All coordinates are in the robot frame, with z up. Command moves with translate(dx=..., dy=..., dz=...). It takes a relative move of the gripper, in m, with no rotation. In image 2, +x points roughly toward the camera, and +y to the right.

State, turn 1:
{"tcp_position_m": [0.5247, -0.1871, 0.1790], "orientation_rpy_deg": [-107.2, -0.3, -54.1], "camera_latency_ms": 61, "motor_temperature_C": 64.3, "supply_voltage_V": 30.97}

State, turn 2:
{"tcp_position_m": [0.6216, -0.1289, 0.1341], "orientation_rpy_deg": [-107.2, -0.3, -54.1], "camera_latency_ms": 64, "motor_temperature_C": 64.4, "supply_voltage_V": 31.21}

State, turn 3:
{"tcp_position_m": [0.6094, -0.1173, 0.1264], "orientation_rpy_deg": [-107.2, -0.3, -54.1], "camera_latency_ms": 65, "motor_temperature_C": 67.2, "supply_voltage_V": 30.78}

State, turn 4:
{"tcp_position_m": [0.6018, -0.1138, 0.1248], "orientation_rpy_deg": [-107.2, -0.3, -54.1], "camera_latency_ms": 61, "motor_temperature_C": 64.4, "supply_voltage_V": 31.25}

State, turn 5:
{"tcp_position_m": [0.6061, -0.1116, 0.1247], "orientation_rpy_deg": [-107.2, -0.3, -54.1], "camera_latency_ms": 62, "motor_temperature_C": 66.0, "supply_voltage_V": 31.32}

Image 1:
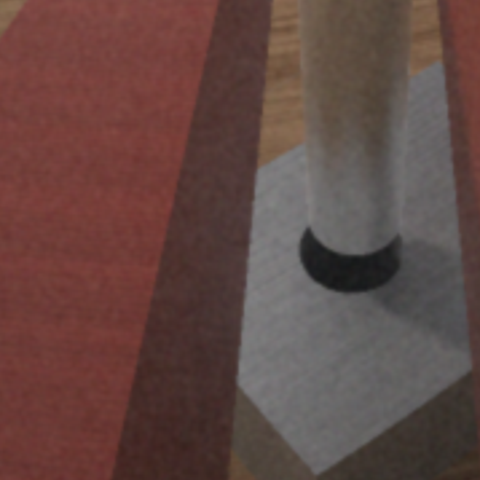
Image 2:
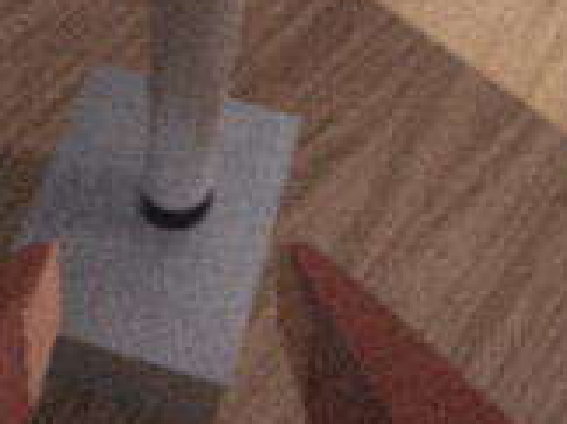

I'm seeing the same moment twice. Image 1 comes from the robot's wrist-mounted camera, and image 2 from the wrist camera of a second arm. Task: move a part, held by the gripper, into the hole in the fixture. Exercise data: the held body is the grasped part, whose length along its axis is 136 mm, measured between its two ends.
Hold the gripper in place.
translate(dx=0.0000, dy=0.0000, dz=0.0000)
